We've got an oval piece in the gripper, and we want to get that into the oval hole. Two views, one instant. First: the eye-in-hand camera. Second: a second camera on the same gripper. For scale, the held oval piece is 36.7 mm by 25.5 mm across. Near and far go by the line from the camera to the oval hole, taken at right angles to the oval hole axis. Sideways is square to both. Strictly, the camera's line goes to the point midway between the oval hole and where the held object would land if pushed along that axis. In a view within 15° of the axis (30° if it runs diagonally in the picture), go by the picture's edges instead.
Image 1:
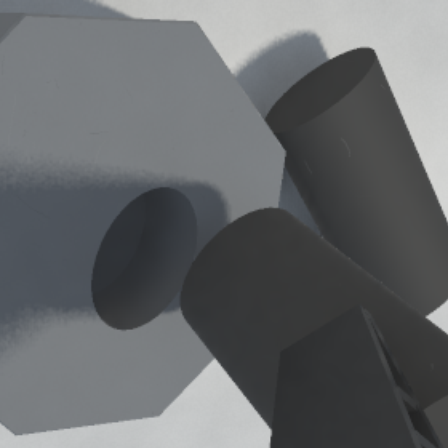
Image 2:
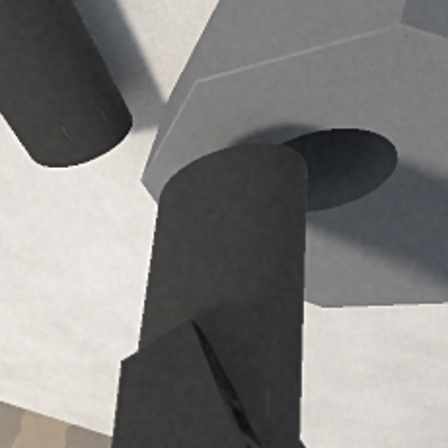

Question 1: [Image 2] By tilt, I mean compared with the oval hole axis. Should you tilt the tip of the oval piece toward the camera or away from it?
toward
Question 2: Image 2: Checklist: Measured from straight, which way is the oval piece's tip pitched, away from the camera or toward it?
The tip is pitched 6° away from the camera.
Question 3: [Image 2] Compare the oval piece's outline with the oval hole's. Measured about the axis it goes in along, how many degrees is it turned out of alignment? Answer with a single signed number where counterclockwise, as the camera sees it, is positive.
-14 degrees
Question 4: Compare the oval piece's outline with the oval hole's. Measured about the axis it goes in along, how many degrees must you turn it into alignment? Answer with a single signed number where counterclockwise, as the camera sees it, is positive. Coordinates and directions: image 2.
+14 degrees
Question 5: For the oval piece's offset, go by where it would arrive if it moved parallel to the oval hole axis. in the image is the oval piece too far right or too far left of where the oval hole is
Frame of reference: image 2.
too far left
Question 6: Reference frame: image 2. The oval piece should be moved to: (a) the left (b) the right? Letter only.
b
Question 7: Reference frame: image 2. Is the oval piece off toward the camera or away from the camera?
toward the camera
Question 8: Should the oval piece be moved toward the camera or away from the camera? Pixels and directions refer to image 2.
away from the camera
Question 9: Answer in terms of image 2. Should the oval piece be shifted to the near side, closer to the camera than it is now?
No
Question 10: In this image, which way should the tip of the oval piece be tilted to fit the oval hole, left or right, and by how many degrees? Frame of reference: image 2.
Right, 9 degrees
